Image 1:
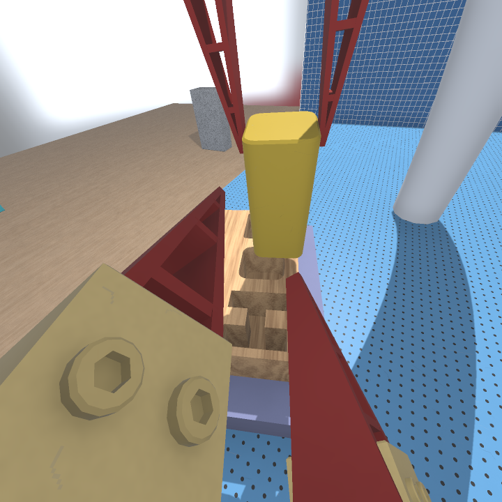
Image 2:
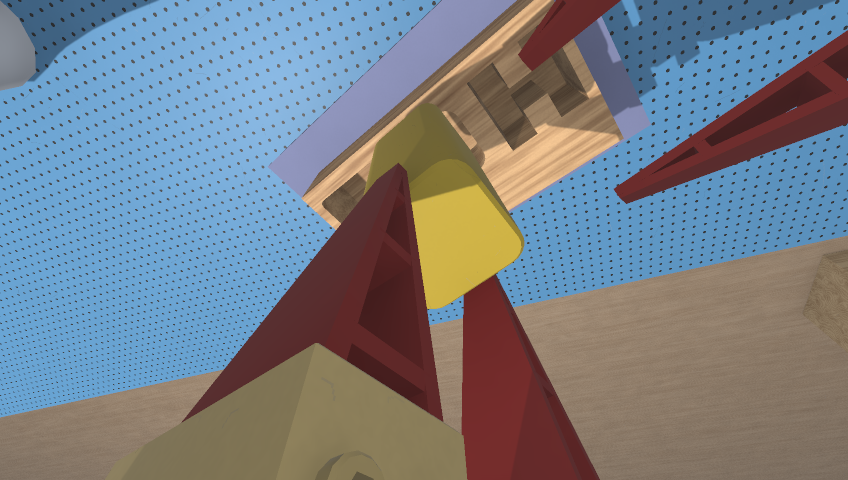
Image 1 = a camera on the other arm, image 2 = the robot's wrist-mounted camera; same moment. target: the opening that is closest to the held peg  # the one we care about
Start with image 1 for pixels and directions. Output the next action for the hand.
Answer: Tilt the held peg's tail end 6° away from the camera, pivoting on its tip. Move the held peg 1.3 cm left. Then slide it straight in.

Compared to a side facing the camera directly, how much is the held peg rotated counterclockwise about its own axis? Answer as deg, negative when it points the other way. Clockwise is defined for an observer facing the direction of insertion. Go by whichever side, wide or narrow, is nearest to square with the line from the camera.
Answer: -1
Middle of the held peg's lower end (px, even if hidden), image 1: [278, 240]
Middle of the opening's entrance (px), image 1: [262, 262]
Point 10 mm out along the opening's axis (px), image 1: [261, 253]
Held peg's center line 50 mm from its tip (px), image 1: [279, 183]
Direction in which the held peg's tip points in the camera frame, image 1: [0.08, 0.64, 0.76]
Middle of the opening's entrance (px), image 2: [441, 155]
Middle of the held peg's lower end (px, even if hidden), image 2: [423, 154]
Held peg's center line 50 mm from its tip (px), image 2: [431, 196]
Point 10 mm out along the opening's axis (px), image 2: [442, 162]
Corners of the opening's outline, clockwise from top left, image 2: [392, 150], [448, 104], [490, 161], [435, 199]
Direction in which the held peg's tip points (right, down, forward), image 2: [-0.06, -0.50, 0.87]
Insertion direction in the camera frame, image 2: [0.03, -0.56, 0.83]
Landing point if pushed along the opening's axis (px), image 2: [424, 137]
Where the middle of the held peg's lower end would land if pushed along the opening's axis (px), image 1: [277, 262]

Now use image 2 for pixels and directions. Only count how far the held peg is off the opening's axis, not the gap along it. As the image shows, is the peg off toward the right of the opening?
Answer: No

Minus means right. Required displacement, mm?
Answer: -9 mm
